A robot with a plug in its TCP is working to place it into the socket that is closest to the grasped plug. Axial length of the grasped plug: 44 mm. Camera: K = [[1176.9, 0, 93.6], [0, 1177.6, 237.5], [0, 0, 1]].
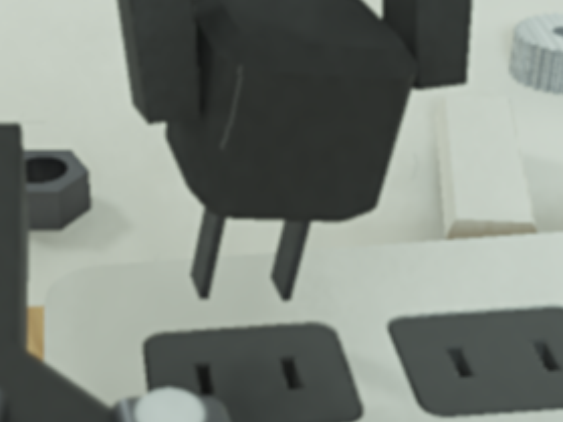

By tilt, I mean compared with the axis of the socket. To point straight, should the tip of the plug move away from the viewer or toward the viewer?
away
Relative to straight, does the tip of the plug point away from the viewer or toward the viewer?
toward
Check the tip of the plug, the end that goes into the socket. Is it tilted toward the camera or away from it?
Toward the camera
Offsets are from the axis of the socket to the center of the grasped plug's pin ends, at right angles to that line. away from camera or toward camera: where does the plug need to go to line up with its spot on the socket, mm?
toward camera, 8.8 mm
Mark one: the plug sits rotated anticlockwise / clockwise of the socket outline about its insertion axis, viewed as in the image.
anticlockwise
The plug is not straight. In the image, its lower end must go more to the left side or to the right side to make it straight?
right
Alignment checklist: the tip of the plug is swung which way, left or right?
left
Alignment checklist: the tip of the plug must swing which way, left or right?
right
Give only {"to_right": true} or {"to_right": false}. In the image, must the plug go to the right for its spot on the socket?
{"to_right": true}
